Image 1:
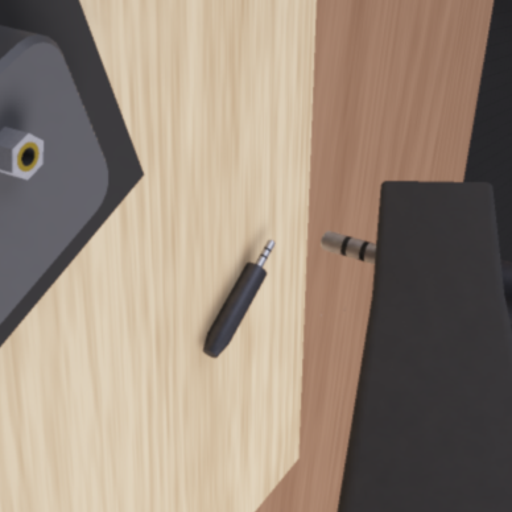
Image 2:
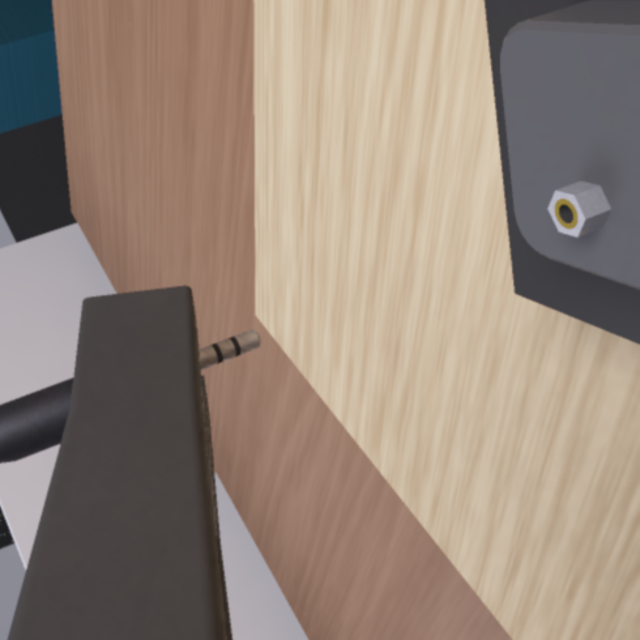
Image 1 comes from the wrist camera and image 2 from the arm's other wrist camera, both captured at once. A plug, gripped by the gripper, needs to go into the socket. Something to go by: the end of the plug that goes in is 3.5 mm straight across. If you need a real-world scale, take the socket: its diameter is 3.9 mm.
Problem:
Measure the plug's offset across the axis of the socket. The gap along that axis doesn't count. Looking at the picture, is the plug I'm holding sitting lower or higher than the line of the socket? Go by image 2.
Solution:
lower
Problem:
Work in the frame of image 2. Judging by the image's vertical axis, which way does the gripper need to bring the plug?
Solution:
Up
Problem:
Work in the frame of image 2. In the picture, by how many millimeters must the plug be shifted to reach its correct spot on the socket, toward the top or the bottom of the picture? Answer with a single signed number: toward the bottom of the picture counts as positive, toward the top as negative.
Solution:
-1.1 mm
